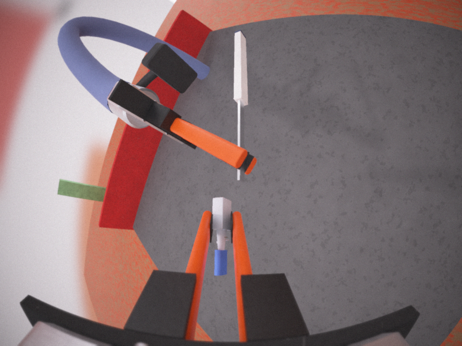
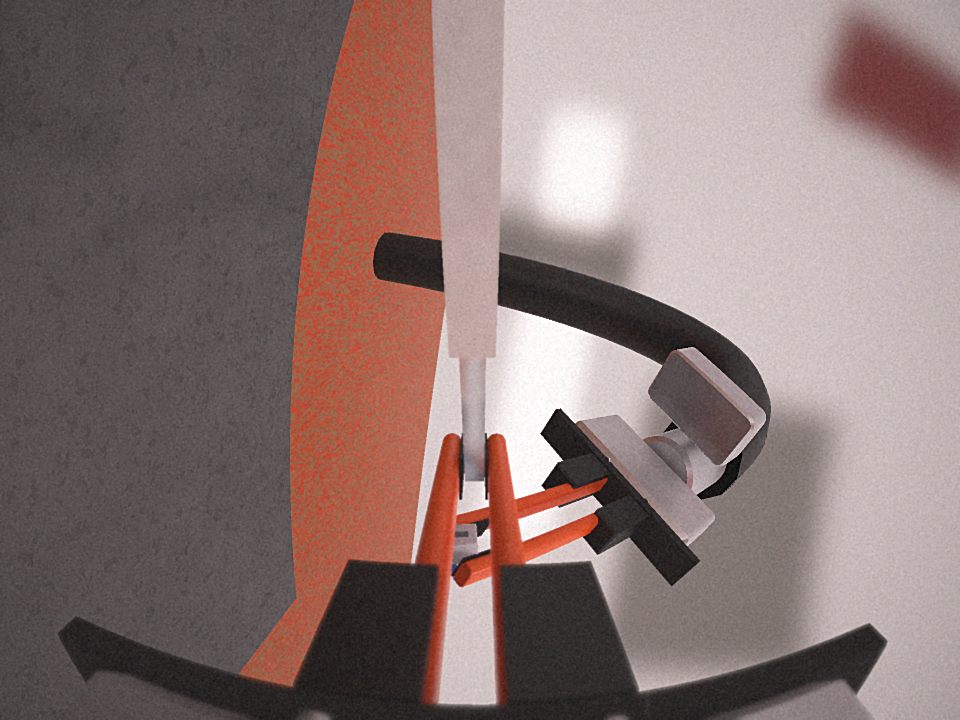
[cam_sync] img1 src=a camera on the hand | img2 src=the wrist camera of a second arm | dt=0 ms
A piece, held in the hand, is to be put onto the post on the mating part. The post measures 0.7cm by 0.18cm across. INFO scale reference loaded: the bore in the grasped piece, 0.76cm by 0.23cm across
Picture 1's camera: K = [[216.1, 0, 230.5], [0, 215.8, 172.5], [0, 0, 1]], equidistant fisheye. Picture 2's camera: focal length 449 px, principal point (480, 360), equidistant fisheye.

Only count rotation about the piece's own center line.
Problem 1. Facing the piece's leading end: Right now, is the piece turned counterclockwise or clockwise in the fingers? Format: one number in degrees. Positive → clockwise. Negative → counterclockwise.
28
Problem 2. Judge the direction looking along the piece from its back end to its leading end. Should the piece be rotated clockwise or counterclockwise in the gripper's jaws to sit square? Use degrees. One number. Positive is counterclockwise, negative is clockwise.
-28
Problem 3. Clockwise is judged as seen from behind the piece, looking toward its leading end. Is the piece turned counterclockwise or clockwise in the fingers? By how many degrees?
28 degrees counterclockwise
